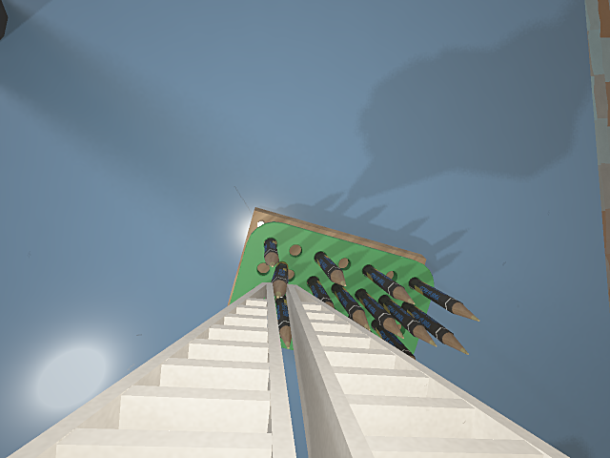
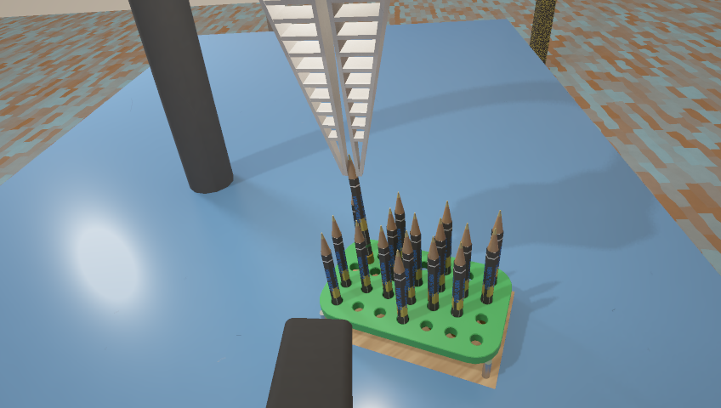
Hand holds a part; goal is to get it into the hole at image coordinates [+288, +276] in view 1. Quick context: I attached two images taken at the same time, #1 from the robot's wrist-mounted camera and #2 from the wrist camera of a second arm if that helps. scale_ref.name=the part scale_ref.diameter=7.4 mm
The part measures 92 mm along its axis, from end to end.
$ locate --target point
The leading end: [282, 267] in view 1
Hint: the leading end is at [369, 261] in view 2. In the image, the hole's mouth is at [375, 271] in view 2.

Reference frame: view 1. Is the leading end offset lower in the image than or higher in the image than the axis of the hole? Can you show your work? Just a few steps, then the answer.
Leading end at [282, 267], hole at [288, 276]
Gap along the axis ≈ 3.4 mm
Pushed straight in, it lands at [281, 266]
Its miss has a component of 10.2 px up in the image
Scale that way ≈ 1.59 px/mm
Offset = 10.2 / 1.59 = 6.4 mm
Final answer: higher

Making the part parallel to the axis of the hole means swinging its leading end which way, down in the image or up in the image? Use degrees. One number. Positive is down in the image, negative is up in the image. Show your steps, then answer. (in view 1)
Leading end at [282, 267]
50 mm back along its center line: [280, 279]
If it were straight, that would be at [287, 289]
The difference has a component of 10.4 px up in the image
At about 2.14 px/mm, that's 10.4 / 2.14 = 4.9 mm
Its tail end leans asin(4.9 / 50) = 6° that way, so its leading end points down in the image
Final answer: -6

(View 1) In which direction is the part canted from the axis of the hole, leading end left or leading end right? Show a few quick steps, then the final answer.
Leading end at [282, 267]
50 mm back along its center line: [280, 279]
If it were straight, that would be at [287, 289]
The difference has a component of 6.6 px left
At about 2.18 px/mm, that's 6.6 / 2.18 = 3.0 mm
Its tail end leans asin(3.0 / 50) = 3° that way, so its leading end points right
Final answer: right

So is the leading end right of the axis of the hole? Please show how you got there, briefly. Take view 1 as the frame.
Leading end at [282, 267], hole at [288, 276]
Gap along the axis ≈ 3.4 mm
Pushed straight in, it lands at [281, 266]
Its miss has a component of 6.7 px left
Scale that way ≈ 1.62 px/mm
Offset = 6.7 / 1.62 = 4.1 mm
Final answer: no
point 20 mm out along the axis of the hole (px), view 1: [291, 284]
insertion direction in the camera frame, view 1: [-0.11, -0.09, 0.99]
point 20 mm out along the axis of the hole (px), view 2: [372, 253]
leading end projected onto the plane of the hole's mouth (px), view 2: [370, 264]
